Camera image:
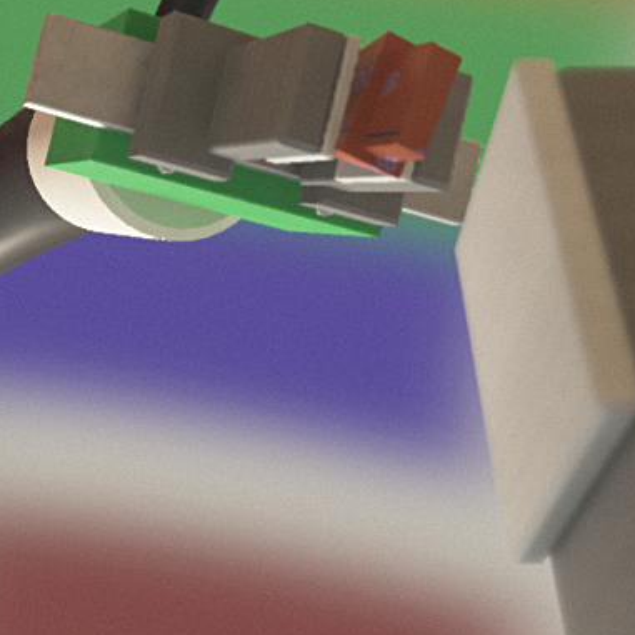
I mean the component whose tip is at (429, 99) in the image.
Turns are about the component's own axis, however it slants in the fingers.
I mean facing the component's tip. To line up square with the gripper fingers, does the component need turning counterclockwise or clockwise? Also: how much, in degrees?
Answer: 9.0° counterclockwise
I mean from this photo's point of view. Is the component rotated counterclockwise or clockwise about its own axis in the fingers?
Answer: Clockwise
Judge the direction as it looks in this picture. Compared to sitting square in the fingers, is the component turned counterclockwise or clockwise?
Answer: Clockwise
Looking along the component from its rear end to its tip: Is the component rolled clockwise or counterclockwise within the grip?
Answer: Counterclockwise
